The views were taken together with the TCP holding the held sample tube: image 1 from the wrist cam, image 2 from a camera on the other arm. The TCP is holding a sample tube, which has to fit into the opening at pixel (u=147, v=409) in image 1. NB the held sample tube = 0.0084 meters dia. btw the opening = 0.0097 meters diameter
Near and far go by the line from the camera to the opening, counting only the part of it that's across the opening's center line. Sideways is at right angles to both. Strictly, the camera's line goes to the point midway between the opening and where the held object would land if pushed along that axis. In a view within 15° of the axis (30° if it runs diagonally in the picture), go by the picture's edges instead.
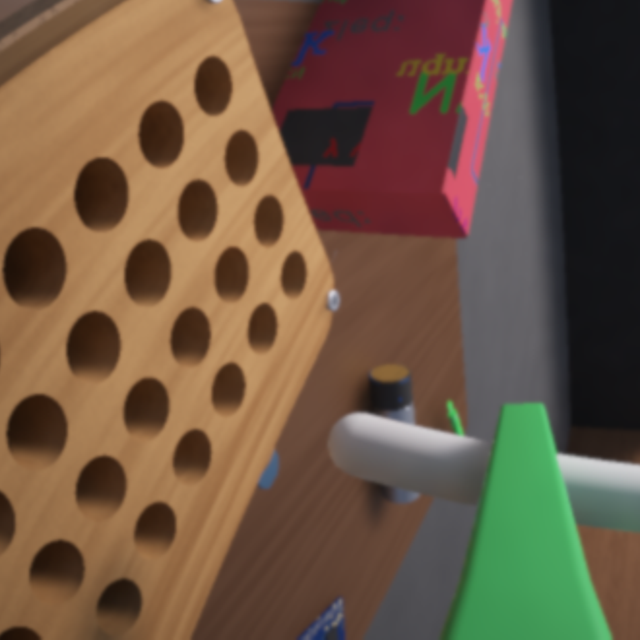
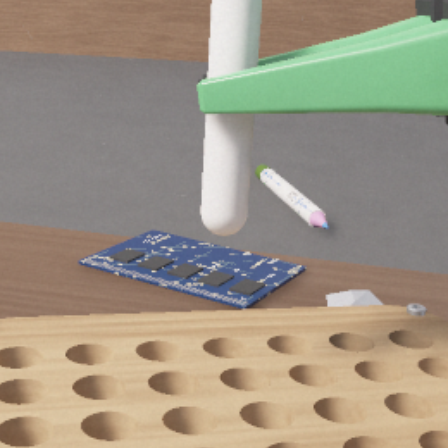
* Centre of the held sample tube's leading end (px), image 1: (331, 437)
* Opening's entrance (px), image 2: (245, 378)
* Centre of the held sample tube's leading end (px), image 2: (222, 234)
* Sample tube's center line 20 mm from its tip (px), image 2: (229, 119)
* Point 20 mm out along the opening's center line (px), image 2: (254, 280)
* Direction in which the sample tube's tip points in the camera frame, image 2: [-0.05, 0.95, 0.30]
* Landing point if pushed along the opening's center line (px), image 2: (212, 370)
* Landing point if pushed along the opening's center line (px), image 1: (178, 397)
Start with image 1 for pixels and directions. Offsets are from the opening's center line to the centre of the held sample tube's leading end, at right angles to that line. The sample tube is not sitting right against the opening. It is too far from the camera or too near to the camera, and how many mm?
Too far from the camera, by 6 mm.
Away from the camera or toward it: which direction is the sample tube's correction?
Toward the camera.
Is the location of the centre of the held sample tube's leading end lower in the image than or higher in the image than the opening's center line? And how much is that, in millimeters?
Higher, 3 mm
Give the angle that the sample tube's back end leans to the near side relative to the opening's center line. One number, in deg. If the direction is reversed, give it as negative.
-6
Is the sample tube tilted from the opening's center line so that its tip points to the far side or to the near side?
Near side
